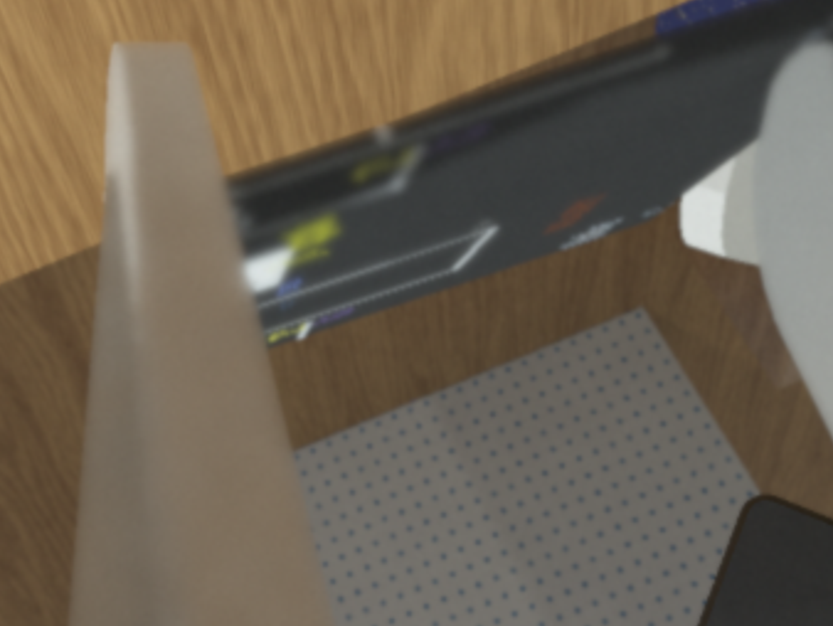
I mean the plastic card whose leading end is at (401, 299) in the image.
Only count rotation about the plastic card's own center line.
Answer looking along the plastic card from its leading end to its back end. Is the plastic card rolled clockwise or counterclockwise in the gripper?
Clockwise
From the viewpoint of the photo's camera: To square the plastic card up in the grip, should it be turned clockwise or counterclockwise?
Clockwise
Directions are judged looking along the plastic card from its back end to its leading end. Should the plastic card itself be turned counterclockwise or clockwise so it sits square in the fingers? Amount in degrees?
Clockwise, 17°
